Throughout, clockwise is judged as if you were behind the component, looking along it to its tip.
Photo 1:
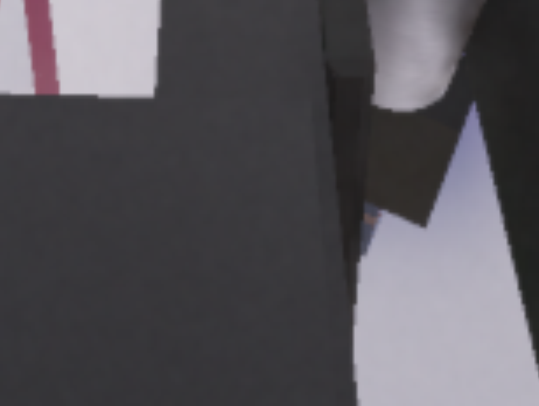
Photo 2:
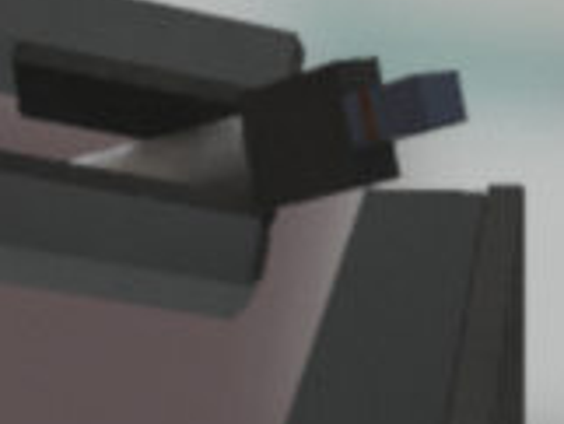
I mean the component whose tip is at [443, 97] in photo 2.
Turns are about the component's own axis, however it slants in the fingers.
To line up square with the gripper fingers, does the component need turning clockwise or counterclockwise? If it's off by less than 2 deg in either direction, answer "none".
counterclockwise

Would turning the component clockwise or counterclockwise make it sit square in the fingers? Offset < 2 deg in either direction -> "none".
counterclockwise
